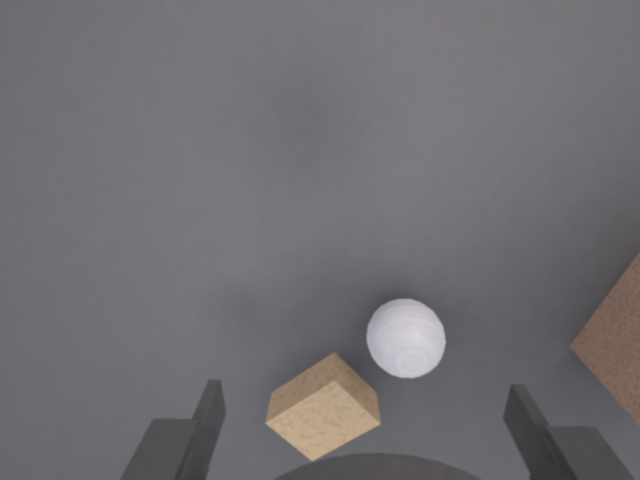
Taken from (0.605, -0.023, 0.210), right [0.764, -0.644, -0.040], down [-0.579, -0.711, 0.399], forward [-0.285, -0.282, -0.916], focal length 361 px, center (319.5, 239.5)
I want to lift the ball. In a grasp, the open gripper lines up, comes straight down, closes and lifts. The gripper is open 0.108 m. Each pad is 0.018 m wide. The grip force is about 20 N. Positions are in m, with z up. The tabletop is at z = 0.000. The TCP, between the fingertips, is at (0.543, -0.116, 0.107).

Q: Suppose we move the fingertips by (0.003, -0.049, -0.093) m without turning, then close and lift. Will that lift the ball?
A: Yes.

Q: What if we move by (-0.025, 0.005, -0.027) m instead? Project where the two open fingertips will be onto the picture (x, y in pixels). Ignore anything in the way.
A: (195, 368) and (425, 371)

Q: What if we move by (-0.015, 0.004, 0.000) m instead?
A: (191, 407) and (465, 411)

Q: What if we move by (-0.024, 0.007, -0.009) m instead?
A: (178, 395) and (435, 400)

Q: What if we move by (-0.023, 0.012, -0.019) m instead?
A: (182, 369) and (426, 372)
